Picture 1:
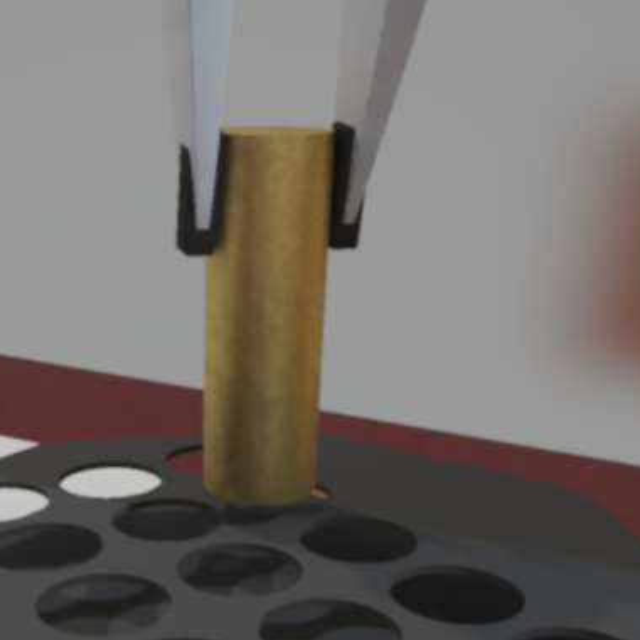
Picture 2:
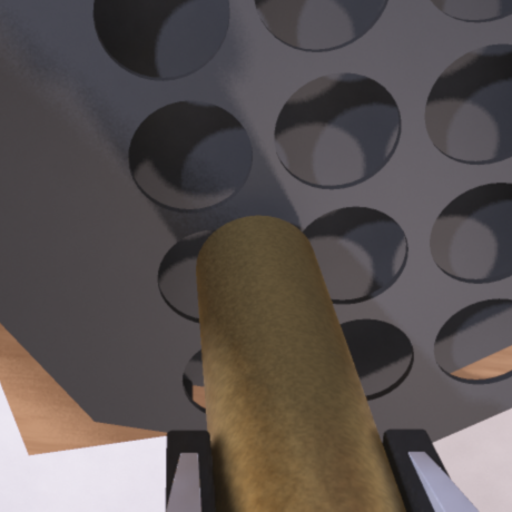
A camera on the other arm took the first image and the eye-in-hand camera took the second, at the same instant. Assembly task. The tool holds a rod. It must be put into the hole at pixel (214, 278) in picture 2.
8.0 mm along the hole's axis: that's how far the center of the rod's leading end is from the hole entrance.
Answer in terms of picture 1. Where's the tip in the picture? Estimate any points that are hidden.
(259, 482)
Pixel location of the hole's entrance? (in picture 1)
(278, 494)
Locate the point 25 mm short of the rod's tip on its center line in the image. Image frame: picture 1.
(261, 395)
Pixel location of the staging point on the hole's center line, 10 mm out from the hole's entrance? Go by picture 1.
(279, 462)
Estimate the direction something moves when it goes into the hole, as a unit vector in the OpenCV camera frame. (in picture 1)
[0.00, 0.92, 0.39]
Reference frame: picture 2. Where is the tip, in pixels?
(255, 268)
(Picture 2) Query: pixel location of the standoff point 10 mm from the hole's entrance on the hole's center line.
(216, 301)
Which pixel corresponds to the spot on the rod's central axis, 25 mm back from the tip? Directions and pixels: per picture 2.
(267, 327)
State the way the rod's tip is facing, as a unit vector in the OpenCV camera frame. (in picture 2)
[-0.01, -0.44, 0.90]
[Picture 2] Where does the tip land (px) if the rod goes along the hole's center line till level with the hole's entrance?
(252, 252)
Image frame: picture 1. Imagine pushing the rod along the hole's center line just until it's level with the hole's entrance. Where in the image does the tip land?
(258, 509)
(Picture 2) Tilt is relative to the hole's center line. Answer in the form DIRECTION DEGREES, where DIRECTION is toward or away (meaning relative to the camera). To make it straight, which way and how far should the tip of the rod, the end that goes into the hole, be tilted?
toward 2
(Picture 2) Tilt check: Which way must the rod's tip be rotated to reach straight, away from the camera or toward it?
The tip must be rotated 2° toward the camera.
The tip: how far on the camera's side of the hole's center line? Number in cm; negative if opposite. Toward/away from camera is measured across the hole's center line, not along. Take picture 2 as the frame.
+0.7
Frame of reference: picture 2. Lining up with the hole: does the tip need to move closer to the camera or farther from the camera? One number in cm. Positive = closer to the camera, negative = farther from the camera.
-0.7
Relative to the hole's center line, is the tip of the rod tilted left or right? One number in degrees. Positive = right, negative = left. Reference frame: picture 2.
-1
